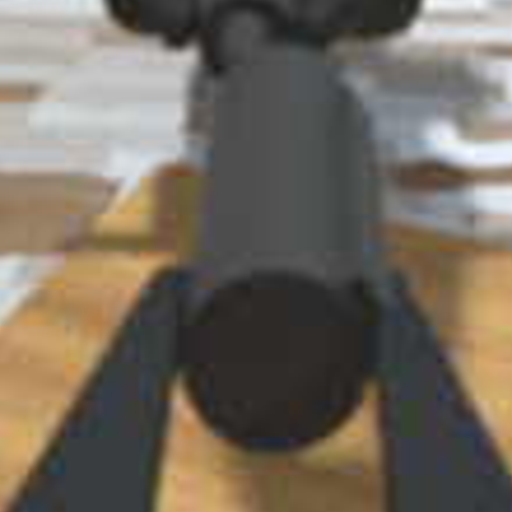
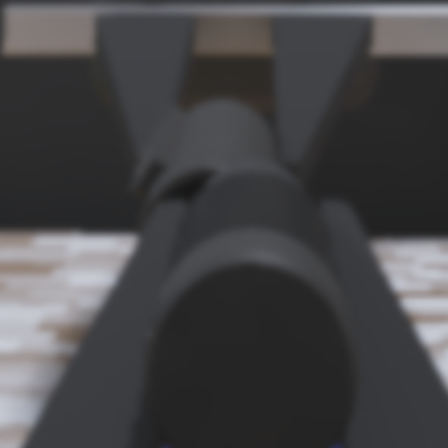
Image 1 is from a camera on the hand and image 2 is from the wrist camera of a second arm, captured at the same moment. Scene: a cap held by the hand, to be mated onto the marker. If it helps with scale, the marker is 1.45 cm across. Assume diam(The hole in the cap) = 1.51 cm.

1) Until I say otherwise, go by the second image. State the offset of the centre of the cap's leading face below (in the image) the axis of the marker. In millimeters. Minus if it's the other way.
4.9

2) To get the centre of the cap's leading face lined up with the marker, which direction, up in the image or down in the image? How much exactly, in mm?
up, 4.9 mm
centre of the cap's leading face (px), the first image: (283, 112)
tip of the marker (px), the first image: (242, 70)
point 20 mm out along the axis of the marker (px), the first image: (234, 150)
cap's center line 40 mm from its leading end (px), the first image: (277, 307)
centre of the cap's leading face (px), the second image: (210, 246)
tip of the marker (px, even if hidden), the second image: (253, 202)
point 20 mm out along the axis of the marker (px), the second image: (254, 166)
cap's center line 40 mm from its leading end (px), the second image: (220, 172)
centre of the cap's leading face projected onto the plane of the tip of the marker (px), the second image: (209, 248)
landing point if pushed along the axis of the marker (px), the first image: (283, 109)

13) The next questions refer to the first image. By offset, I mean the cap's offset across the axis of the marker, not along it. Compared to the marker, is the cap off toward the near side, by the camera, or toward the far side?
Toward the far side, 4.6 mm.

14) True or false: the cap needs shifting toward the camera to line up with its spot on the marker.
True

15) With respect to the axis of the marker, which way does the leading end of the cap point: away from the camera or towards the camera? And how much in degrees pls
0°
